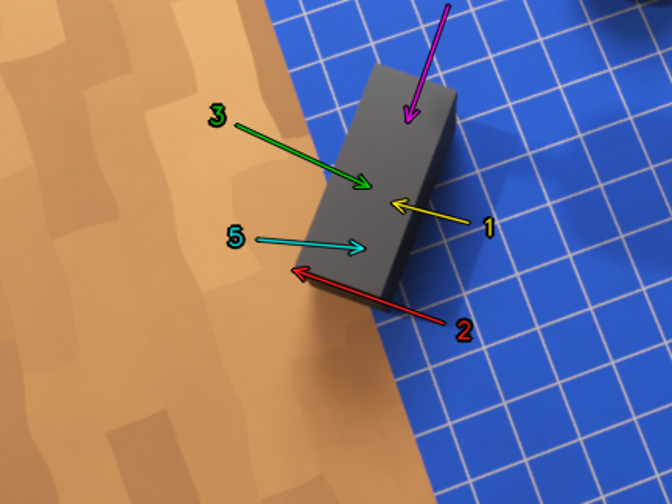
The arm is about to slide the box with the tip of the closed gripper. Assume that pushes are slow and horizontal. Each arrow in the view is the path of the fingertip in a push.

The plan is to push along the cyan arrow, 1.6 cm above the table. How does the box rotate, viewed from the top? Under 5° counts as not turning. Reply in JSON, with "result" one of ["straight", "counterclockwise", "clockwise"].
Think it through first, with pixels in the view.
The push goes from [257, 239] to [363, 248].
In the view, it goes mostly right.
The center of mass is at [381, 192]. Projected to the push's height, it's at [383, 197].
The push's line passes below the center of mass.
Pushing right, below the center of mass, turns it counterclockwise.
Answer: {"result": "counterclockwise"}
